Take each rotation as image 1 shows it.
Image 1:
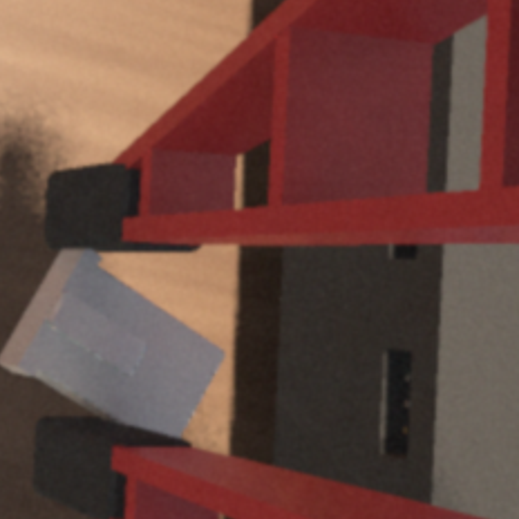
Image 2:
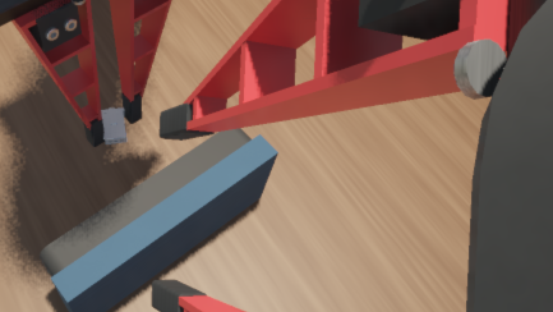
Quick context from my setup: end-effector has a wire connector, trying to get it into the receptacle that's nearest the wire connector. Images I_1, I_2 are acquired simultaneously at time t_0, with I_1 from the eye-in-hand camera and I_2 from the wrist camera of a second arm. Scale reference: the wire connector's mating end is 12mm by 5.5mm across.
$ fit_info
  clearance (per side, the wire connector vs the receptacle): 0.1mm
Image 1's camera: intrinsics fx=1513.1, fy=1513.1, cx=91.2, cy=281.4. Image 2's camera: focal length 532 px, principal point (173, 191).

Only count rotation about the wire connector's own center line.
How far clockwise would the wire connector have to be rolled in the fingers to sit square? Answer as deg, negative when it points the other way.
-0.5
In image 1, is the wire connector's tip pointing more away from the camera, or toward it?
away
